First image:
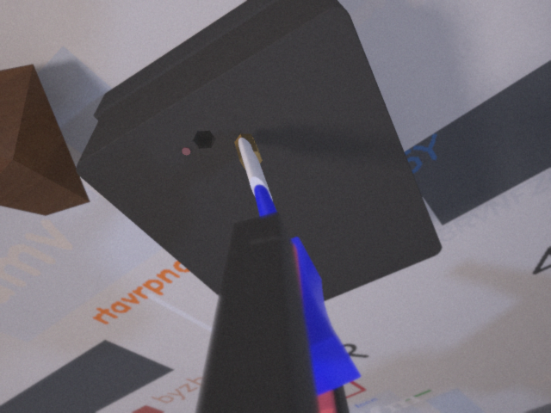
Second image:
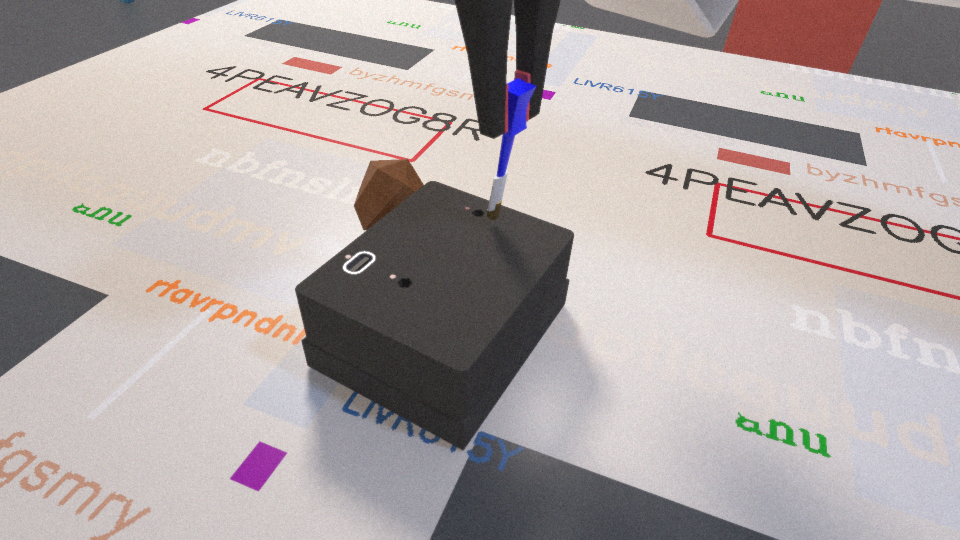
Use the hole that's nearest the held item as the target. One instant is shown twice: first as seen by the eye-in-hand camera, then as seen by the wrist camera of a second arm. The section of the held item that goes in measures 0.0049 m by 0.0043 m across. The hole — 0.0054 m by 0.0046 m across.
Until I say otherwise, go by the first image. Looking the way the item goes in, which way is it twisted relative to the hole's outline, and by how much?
Clockwise, 7°
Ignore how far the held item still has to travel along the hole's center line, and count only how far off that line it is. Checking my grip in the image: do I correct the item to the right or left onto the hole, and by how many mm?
Left, 9 mm
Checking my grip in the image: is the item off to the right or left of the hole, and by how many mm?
Right, 9 mm
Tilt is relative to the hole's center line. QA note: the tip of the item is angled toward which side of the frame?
Left
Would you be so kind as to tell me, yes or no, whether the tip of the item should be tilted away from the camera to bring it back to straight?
No
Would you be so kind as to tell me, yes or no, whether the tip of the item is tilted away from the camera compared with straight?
Yes
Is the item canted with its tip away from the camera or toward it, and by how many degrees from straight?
Tip away from the camera, 4°
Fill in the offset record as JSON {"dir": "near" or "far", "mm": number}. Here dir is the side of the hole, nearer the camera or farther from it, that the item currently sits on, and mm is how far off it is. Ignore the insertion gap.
{"dir": "near", "mm": 2}
